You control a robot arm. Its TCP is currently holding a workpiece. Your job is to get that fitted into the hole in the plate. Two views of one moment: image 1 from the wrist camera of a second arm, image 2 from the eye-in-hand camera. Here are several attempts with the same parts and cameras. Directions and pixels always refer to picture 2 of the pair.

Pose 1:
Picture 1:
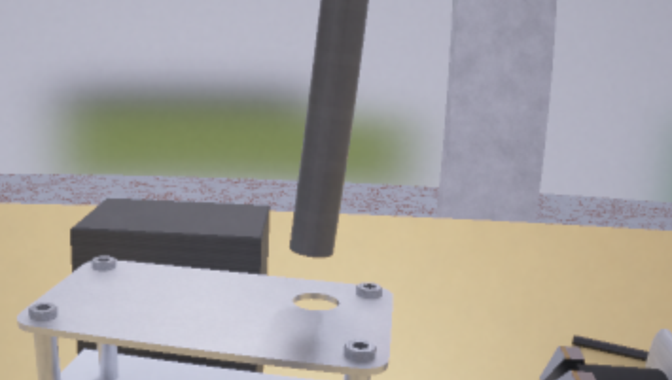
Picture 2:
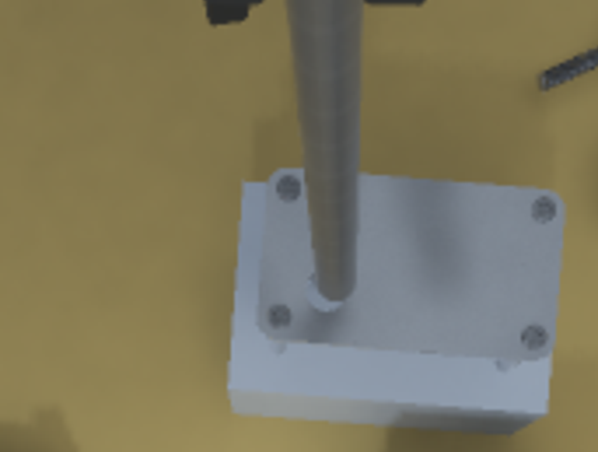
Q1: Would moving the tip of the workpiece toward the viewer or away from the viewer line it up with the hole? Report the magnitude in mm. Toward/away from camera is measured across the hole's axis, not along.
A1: Away, 1 mm
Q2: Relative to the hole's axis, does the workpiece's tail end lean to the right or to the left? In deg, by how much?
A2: Left, 5°
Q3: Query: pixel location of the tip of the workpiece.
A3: (336, 281)

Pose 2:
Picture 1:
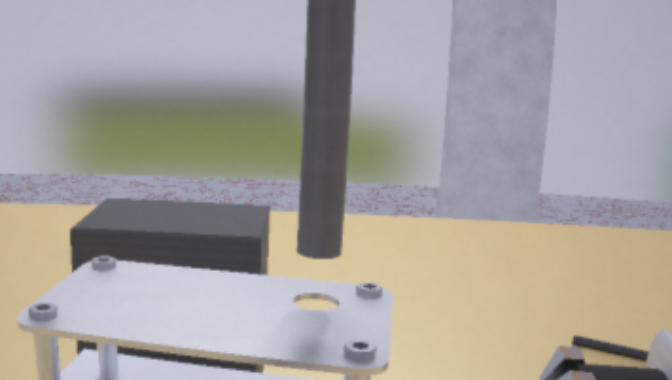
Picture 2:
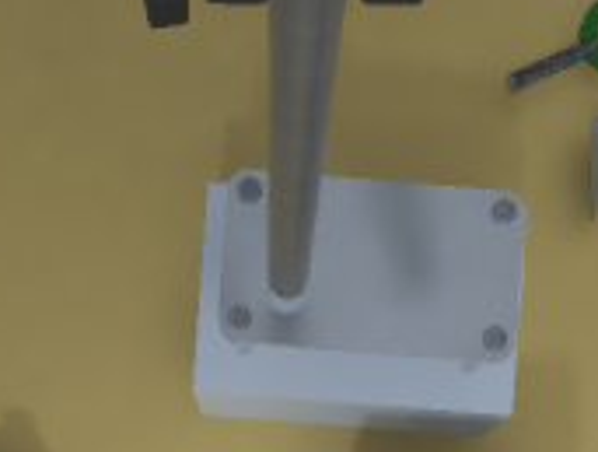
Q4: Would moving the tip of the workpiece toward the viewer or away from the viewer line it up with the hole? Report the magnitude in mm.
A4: 0 mm
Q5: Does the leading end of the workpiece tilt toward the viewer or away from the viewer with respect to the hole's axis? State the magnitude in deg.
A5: 0°
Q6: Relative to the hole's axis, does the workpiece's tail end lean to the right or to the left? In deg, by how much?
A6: 0°
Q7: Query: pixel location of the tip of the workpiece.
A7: (287, 278)

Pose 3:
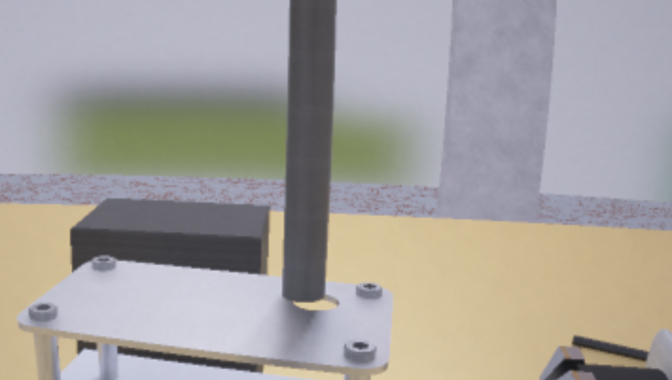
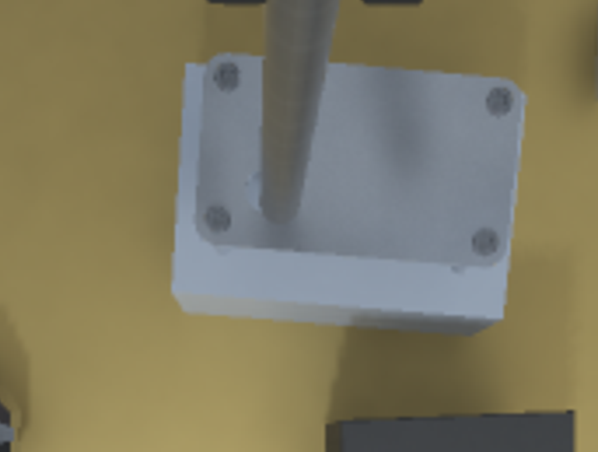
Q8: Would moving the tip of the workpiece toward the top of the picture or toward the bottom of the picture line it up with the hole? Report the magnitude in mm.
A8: Up, 3 mm
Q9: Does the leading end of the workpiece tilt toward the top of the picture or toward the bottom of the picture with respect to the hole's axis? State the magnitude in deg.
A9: 0°
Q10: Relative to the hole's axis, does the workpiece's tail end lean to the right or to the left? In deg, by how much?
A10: Right, 1°
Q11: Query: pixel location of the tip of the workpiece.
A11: (279, 203)
